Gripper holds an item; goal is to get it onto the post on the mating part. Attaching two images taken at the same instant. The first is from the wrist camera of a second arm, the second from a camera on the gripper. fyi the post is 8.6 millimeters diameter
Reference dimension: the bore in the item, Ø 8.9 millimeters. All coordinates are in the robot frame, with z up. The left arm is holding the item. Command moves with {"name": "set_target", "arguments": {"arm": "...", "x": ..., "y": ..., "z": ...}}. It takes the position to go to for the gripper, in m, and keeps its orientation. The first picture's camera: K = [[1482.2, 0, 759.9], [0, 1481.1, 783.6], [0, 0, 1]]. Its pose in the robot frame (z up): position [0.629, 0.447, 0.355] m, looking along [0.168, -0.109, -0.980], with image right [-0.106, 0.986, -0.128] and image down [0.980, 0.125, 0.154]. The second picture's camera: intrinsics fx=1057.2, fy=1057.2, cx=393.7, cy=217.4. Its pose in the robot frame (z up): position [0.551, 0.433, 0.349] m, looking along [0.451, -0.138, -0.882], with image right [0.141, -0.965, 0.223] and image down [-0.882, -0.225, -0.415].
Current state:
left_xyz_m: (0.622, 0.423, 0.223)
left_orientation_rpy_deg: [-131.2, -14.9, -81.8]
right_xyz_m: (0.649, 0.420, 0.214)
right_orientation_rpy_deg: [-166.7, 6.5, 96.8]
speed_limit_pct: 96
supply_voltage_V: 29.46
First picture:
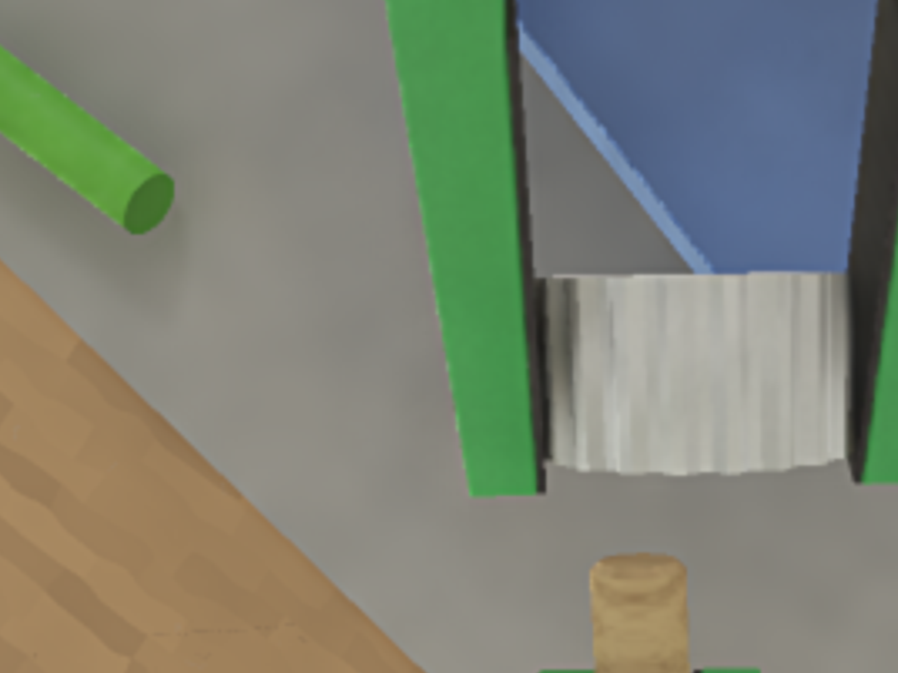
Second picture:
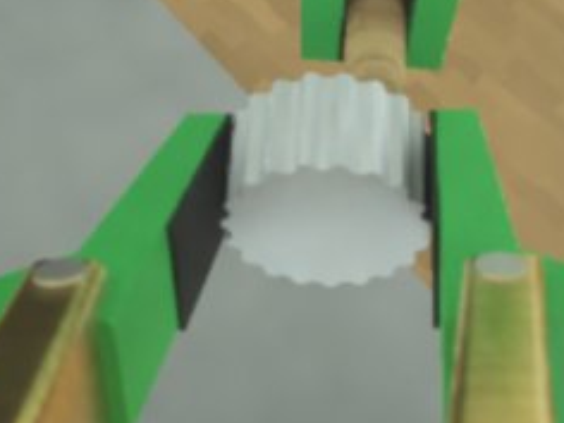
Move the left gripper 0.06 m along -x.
{"name": "set_target", "arguments": {"arm": "left", "x": 0.562, "y": 0.423, "z": 0.223}}
